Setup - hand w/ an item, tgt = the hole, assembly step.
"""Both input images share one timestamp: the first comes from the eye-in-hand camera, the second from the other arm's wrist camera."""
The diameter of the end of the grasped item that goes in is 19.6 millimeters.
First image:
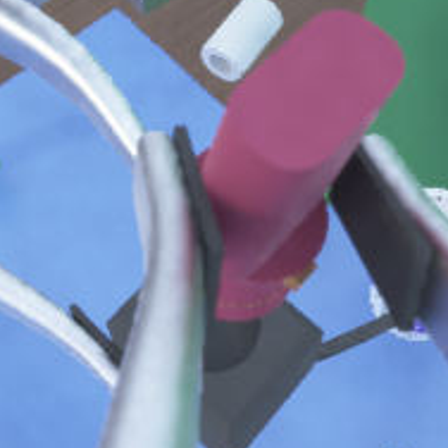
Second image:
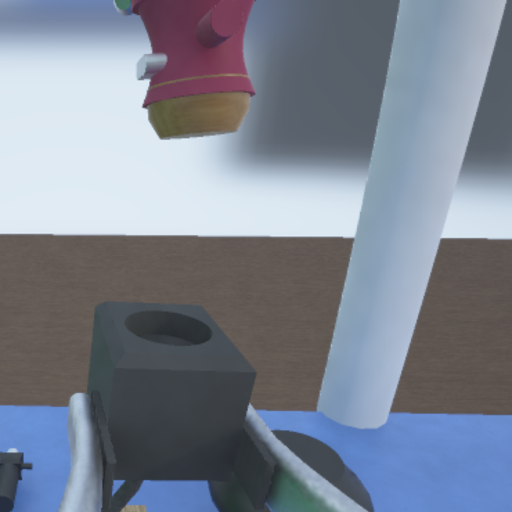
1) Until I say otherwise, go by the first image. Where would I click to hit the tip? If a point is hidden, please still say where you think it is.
(221, 265)
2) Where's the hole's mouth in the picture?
(211, 321)
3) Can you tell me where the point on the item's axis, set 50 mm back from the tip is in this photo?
(302, 114)
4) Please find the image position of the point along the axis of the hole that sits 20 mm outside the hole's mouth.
(210, 288)
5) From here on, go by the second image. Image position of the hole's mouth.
(167, 326)
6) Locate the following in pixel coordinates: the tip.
(197, 135)
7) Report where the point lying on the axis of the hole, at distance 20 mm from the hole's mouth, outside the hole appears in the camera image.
(181, 240)
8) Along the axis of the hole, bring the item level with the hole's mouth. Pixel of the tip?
(167, 320)
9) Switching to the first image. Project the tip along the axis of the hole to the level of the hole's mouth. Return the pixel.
(222, 336)
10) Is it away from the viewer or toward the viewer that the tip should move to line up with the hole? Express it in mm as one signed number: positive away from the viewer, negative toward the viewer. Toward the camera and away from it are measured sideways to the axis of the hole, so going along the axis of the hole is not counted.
3.1
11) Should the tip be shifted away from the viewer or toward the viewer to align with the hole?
Away
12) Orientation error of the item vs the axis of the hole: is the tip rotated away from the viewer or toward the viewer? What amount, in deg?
Toward, 1 degree
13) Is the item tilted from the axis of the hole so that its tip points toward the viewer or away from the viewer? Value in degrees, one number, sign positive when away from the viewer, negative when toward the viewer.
-1
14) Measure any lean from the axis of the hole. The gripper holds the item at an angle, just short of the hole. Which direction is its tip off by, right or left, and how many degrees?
Left, 11 degrees
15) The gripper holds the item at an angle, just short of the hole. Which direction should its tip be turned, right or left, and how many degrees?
Right, 11 degrees
